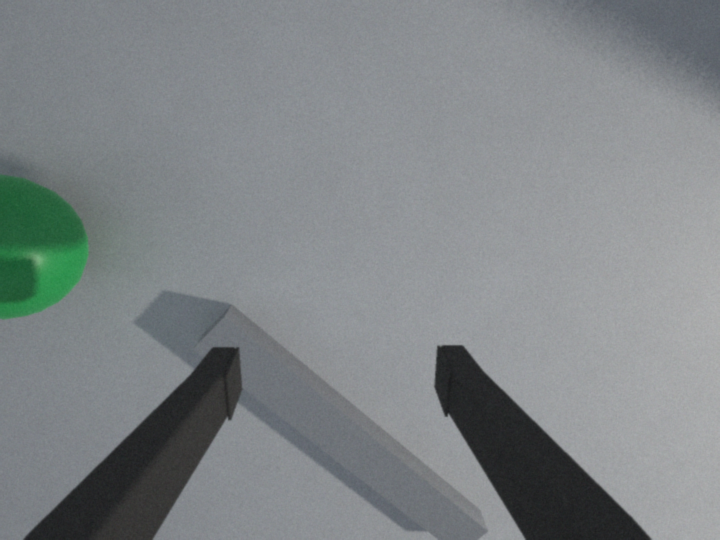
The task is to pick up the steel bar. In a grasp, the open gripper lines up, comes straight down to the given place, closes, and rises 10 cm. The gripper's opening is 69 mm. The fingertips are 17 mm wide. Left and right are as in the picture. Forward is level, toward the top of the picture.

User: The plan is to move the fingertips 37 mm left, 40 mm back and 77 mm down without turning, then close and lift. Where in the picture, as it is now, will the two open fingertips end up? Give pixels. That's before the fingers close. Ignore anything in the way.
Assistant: (206, 363) and (335, 362)

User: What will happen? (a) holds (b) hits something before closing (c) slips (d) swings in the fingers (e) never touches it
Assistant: d

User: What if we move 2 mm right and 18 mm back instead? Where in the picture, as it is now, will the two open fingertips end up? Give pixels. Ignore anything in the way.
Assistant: (249, 412) and (437, 409)

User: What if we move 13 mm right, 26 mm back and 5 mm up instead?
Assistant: (280, 439) and (470, 435)

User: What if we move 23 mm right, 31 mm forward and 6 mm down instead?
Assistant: (304, 277) and (500, 276)

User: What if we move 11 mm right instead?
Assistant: (272, 367) and (465, 365)
